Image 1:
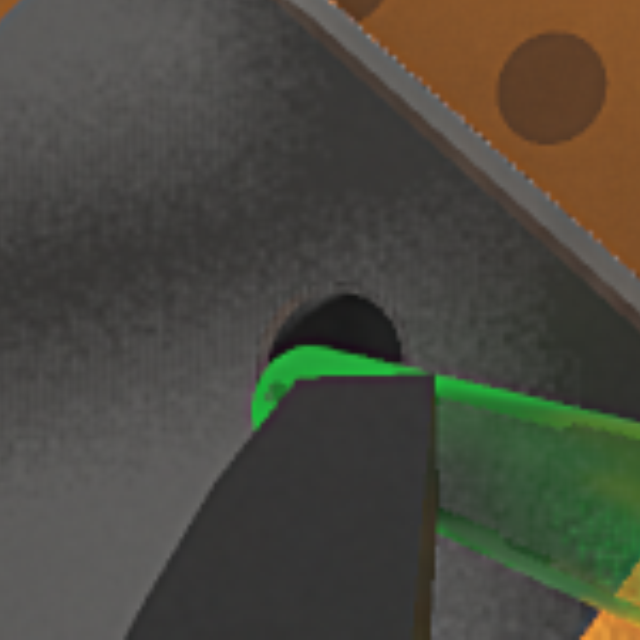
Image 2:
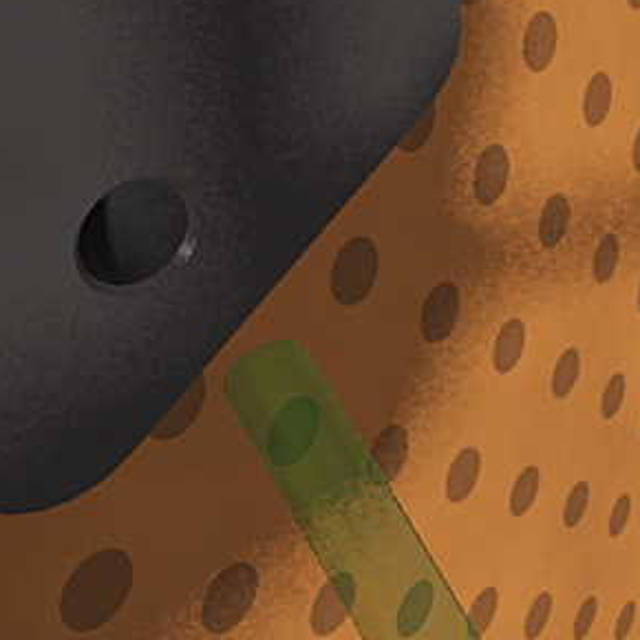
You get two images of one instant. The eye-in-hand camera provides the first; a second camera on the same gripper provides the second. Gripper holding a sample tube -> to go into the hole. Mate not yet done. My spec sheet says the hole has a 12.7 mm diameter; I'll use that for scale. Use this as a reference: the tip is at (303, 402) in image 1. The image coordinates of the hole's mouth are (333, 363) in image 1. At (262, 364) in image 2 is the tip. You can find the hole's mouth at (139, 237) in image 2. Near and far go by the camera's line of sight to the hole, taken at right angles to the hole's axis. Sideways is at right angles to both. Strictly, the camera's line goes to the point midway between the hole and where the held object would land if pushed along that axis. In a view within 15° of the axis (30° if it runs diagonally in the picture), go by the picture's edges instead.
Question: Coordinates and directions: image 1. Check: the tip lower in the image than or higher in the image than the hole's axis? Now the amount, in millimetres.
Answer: lower, 2 mm

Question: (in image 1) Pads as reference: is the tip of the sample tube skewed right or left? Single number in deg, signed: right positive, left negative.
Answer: -22

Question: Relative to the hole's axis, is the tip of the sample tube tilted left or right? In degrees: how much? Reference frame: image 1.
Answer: left, 25°

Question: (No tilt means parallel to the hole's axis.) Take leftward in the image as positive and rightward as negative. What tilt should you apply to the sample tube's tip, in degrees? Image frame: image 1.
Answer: -25°

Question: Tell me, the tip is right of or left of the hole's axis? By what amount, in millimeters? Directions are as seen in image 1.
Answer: right, 2 mm

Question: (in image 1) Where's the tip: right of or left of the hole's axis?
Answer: right

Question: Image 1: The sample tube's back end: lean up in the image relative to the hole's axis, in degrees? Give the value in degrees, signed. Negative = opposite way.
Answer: -1
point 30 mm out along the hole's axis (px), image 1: (271, 385)
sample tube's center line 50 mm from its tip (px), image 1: (521, 479)
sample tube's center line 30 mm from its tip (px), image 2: (415, 627)
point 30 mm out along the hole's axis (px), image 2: (310, 370)
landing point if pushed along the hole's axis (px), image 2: (123, 253)
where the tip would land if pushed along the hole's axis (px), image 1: (350, 382)

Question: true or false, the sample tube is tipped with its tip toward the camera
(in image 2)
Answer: true

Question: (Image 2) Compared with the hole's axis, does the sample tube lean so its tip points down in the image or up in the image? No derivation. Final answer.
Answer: up

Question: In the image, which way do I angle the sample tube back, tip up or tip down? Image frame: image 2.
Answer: Tip down
